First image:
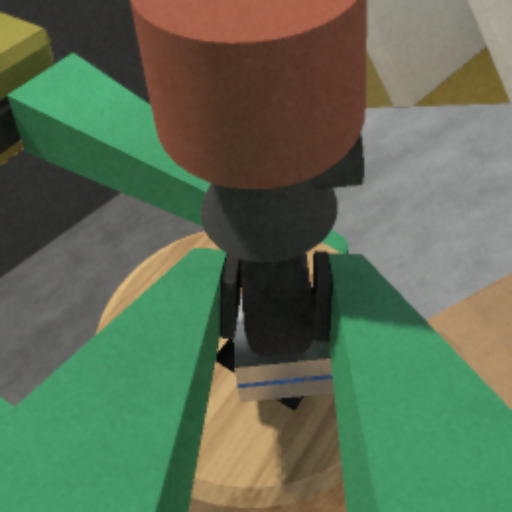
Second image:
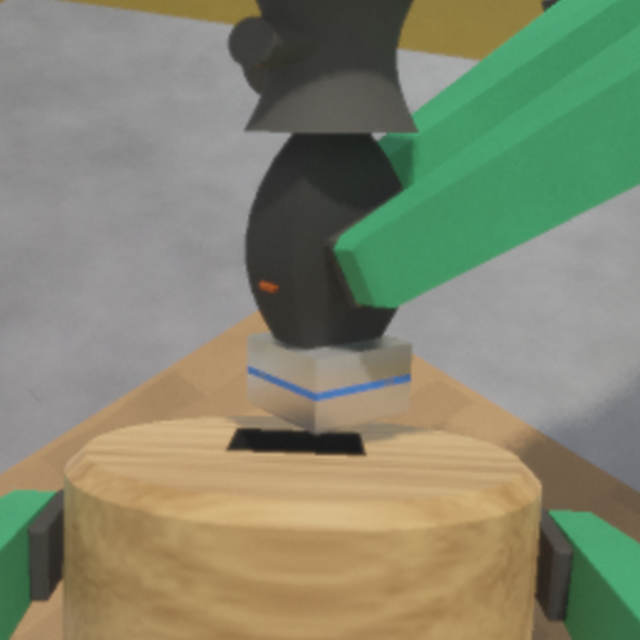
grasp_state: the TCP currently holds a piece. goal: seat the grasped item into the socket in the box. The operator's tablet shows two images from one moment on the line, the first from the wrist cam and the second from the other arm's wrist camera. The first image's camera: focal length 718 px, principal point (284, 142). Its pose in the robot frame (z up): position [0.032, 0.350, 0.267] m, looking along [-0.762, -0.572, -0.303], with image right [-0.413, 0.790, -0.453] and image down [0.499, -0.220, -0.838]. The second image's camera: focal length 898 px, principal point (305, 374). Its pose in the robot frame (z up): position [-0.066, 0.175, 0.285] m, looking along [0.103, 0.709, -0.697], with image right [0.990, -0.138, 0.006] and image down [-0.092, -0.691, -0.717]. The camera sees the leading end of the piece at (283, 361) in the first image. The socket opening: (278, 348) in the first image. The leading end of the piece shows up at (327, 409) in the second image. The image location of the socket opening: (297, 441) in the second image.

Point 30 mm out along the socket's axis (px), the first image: (291, 253)
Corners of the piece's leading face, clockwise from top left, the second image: (251, 404), (337, 387), (405, 413), (316, 434)
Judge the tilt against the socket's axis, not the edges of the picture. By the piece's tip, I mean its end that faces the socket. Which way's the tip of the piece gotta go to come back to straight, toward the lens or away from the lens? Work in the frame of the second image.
Toward
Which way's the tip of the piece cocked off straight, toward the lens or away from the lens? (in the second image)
Away
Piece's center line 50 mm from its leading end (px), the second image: (333, 41)
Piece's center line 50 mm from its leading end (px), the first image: (263, 148)
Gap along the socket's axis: 4 mm
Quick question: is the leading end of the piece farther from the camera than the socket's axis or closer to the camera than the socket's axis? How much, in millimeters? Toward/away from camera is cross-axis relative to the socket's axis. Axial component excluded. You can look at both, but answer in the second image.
Farther, 3 mm
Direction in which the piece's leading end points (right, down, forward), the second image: [-0.01, 0.96, 0.27]
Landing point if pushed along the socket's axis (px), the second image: (326, 438)
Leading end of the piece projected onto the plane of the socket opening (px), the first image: (281, 372)
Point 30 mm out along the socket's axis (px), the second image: (305, 227)
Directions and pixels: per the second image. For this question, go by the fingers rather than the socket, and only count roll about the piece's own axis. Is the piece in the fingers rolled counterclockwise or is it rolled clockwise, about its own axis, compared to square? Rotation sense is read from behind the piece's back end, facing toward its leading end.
Counterclockwise
